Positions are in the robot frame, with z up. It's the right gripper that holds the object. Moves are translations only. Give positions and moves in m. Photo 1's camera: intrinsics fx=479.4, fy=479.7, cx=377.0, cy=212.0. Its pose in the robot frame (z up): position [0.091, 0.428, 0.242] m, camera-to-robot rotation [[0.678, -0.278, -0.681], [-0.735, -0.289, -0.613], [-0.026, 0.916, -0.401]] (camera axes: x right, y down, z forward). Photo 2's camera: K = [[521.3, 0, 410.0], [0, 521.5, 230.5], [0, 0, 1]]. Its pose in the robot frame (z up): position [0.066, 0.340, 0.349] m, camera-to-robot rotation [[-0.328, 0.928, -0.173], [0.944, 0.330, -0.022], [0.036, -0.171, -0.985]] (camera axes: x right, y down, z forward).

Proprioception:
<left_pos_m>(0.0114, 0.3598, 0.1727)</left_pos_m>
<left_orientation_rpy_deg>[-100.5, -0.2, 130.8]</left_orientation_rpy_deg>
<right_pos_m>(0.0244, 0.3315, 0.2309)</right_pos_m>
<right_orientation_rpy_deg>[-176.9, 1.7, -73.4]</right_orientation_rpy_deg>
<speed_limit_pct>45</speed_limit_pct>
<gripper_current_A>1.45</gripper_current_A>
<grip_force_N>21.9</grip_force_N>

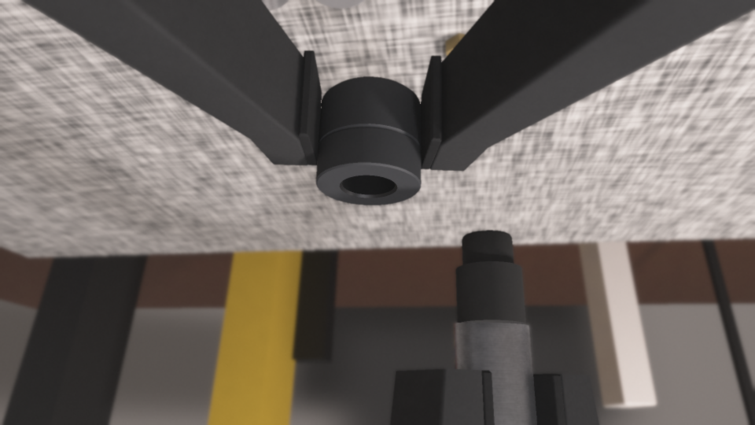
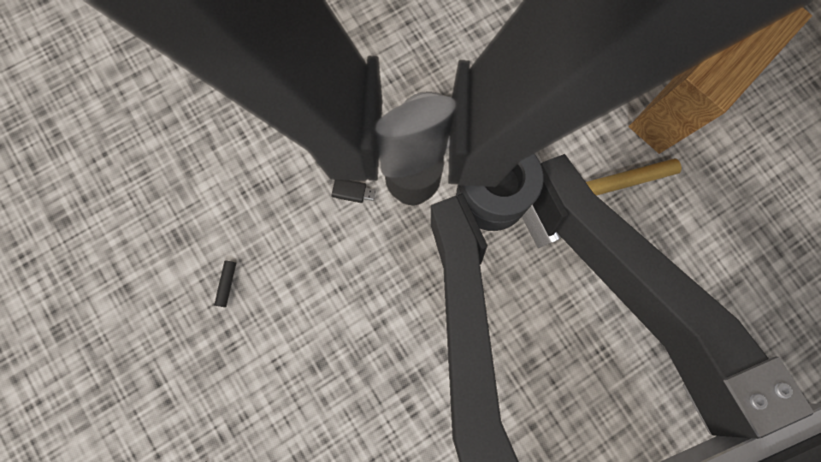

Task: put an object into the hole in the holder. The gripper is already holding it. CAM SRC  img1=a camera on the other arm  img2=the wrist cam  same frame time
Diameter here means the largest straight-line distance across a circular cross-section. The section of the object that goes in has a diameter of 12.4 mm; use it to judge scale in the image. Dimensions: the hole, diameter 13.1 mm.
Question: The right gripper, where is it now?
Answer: (0.0244, 0.3315, 0.2309)

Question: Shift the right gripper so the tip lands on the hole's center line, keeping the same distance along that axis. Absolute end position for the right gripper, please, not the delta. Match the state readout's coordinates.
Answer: (0.0080, 0.3569, 0.2313)

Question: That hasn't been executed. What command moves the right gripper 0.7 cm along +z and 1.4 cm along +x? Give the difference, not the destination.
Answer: (0.0140, 0.0000, 0.0070)
